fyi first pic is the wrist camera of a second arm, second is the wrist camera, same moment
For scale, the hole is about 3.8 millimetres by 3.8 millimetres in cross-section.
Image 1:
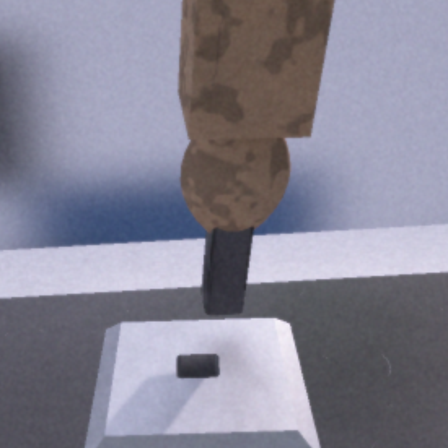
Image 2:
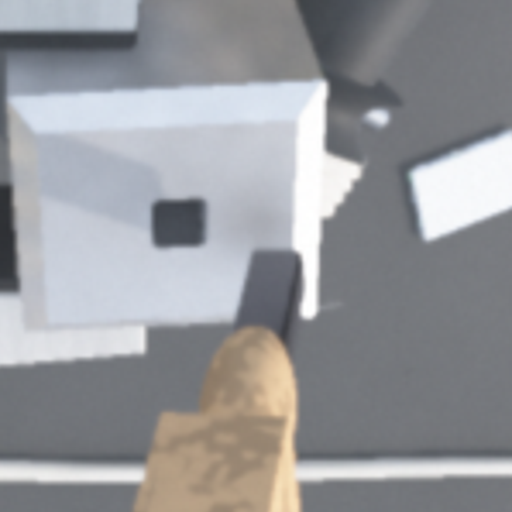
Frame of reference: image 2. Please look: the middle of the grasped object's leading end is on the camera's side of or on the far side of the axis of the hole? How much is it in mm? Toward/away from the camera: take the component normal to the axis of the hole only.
3.7 mm to the far side

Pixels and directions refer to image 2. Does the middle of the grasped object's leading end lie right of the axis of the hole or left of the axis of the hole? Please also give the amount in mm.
6.0 mm right

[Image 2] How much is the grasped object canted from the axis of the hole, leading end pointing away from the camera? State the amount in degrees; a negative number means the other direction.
-2

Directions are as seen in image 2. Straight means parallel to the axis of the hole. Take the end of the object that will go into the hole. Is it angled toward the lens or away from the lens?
Toward the lens

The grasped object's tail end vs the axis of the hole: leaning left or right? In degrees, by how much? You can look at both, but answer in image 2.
16° left

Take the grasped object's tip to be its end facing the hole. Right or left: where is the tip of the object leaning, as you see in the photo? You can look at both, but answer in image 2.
right
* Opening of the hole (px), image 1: [197, 365]
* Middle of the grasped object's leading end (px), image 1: [221, 302]
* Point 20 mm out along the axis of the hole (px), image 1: [190, 151]
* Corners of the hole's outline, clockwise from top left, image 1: [176, 354], [218, 353], [220, 377], [175, 378]
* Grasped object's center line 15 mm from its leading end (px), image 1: [235, 172]
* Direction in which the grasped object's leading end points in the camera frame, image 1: [-0.06, 0.77, 0.64]
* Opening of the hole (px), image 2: [179, 223]
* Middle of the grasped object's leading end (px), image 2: [279, 269]
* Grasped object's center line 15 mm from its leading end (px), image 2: [247, 413]
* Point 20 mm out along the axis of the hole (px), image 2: [208, 393]
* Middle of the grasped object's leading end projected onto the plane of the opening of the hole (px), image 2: [274, 249]
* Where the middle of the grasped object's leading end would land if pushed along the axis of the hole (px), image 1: [222, 327]

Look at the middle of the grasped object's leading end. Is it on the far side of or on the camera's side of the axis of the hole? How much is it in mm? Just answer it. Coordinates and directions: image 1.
6.6 mm to the far side

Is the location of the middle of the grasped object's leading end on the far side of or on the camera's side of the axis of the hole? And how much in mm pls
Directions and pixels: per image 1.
6.6 mm to the far side
